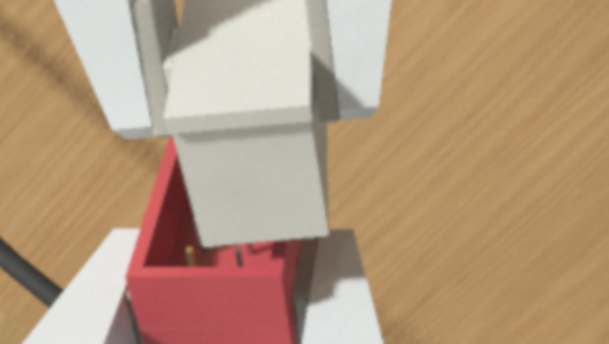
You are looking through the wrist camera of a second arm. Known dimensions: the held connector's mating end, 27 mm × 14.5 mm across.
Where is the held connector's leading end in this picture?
(269, 171)

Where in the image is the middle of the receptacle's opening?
(222, 194)

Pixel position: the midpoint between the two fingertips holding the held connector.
(253, 117)

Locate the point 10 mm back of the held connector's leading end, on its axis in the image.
(256, 104)

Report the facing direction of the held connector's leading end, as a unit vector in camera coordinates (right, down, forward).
[0.04, 0.72, 0.70]

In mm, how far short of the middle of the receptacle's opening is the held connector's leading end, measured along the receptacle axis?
4.0 mm

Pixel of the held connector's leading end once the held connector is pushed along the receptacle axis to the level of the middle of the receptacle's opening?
(273, 196)

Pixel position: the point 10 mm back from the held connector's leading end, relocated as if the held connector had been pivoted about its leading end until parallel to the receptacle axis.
(259, 104)

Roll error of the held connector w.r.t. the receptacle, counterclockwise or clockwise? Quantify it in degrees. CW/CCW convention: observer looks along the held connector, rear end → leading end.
Counterclockwise, 5°

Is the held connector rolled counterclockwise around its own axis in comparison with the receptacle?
Yes

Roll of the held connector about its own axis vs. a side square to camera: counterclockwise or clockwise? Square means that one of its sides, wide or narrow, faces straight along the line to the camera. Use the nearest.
Clockwise

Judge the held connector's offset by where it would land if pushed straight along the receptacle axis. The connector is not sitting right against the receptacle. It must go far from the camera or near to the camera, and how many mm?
Far from the camera, by 2.0 mm.

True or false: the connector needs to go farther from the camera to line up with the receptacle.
True

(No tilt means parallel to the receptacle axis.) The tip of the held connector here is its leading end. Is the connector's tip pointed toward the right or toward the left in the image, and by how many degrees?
Toward the right, 2°

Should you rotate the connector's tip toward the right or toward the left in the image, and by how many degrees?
Toward the left, 2°

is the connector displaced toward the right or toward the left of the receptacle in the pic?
toward the right

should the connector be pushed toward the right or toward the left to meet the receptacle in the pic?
toward the left
